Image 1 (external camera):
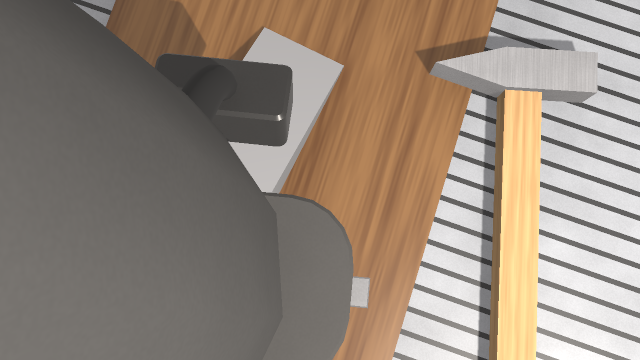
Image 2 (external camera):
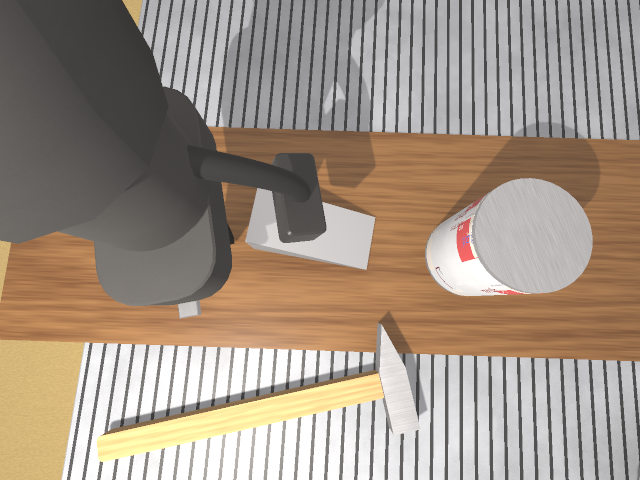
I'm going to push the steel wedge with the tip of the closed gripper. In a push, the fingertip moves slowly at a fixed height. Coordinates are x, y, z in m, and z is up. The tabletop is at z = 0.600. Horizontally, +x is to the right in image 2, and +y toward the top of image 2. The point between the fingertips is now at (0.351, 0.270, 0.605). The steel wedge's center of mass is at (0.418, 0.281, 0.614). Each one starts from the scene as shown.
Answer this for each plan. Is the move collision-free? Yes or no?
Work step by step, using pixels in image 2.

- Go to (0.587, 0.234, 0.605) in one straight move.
Path of the gripper's tip: (226, 241) to (484, 279)
Height above the table: 0.005 m to 0.005 m
After 0.013 m, a finger hits the steel wedge at (245, 241).
Answer: No

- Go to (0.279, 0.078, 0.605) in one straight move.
Path of the gripper's tip: (226, 241) to (129, 468)
Height above the table: 0.005 m to 0.005 m
After 0.160 m, a finger hits the hammer at (155, 424).
Answer: No
